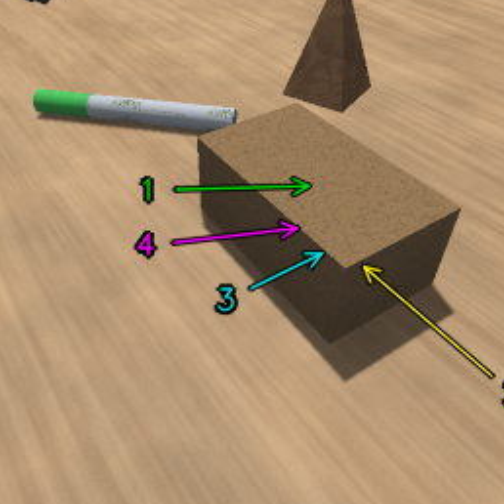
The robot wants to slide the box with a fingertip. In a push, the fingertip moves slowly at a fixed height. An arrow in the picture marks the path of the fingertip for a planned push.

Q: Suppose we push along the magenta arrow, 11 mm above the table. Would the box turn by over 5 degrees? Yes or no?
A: No

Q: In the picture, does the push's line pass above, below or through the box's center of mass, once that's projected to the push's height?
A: Through it

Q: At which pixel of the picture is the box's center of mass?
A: [311, 207]

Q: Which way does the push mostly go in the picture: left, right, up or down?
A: right

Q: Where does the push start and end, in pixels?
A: From [173, 242] to [296, 228]
